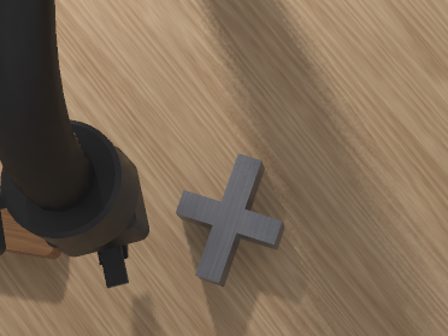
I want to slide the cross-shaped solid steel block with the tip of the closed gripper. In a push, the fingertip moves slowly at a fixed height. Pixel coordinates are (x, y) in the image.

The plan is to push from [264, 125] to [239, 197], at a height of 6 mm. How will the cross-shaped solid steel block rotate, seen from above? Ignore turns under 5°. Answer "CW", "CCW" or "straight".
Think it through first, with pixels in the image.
In the image, it goes mostly down.
The center of mass is at [231, 220].
The push's line passes through the center of mass.
Pushing down, through the center of mass, slides it with almost no turn.
Answer: straight
